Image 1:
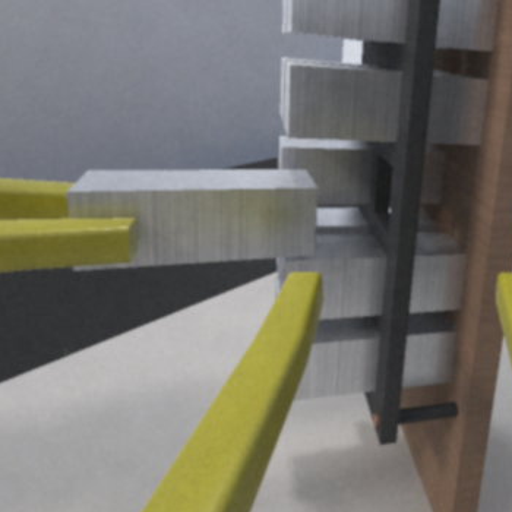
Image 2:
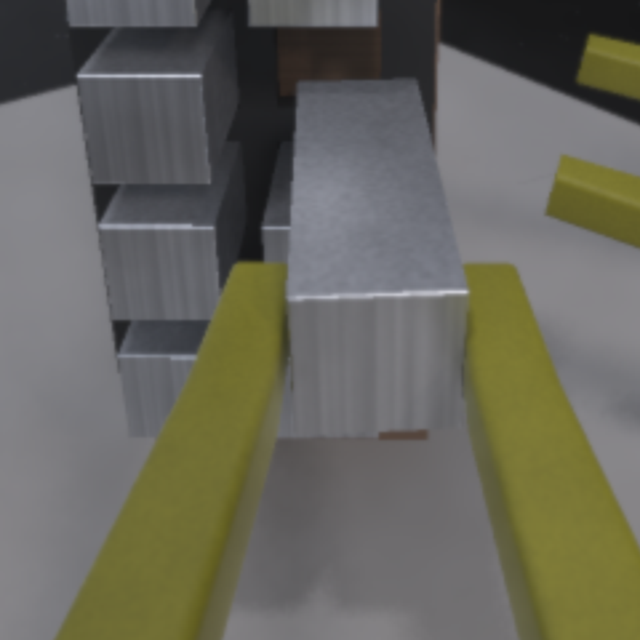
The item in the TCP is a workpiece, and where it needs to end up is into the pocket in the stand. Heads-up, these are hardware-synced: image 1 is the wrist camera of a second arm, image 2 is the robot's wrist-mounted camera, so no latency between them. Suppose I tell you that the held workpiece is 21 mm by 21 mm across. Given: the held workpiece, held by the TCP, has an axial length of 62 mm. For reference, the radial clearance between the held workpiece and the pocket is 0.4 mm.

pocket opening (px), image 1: (383, 191)
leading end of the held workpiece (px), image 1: (310, 210)
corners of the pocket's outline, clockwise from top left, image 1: (378, 153), (394, 168), (388, 233), (373, 211)
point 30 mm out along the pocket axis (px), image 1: (292, 191)
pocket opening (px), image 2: (327, 60)
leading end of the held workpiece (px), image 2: (358, 132)
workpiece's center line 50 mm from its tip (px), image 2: (372, 305)
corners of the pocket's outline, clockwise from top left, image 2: (272, 9), (380, 9), (380, 108), (277, 107)
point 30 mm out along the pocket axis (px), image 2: (318, 124)
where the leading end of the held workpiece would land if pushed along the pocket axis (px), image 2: (361, 78)
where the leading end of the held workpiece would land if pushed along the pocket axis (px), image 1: (387, 209)

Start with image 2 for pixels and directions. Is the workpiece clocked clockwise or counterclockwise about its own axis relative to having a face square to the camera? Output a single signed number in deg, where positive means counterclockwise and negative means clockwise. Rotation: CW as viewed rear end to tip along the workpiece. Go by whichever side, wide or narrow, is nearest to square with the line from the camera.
-4

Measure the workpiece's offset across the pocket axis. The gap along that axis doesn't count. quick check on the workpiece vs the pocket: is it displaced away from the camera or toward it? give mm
away from the camera, 3.4 mm
